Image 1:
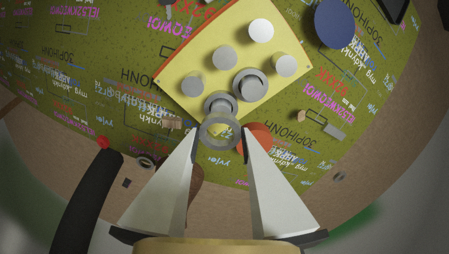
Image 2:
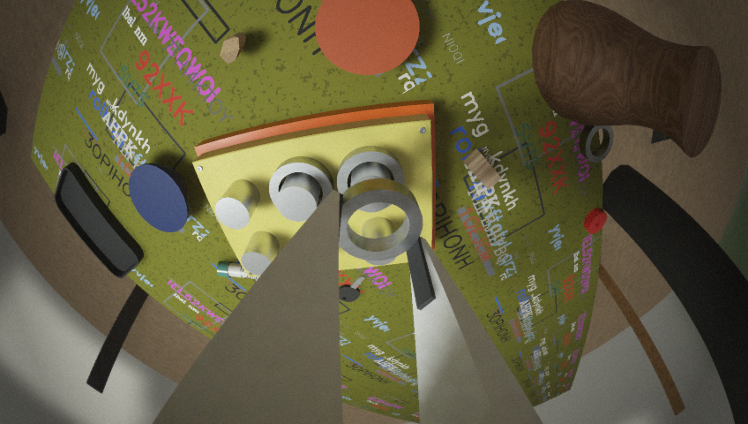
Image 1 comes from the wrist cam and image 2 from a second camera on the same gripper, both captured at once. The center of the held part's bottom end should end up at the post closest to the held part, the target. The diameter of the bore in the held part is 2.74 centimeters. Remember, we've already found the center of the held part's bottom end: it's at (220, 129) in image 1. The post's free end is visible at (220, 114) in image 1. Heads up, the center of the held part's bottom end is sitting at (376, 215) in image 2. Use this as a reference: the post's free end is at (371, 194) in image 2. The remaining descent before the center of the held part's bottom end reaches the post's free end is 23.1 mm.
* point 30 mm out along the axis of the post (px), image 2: (374, 229)
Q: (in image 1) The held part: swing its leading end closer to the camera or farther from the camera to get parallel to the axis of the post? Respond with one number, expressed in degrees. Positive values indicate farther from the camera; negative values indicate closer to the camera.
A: 0.3
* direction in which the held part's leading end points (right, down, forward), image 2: [-0.08, -0.58, 0.81]
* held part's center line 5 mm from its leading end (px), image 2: (377, 222)
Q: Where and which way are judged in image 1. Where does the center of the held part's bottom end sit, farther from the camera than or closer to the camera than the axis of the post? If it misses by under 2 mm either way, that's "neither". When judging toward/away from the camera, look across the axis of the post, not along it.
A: farther
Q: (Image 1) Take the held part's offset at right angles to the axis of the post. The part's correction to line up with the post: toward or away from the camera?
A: Toward
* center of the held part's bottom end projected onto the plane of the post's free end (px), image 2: (374, 190)
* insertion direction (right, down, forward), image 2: [-0.04, -0.56, 0.83]
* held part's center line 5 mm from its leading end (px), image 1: (220, 132)
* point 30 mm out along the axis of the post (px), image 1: (220, 131)
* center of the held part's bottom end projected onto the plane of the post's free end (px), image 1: (221, 116)
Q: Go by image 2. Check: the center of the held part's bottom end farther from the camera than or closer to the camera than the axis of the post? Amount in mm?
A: closer, 2 mm
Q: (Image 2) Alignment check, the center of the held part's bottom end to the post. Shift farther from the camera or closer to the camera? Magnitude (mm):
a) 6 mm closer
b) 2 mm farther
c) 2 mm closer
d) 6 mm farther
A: b
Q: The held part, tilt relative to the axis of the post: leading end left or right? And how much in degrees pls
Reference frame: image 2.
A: left, 2.2 deg
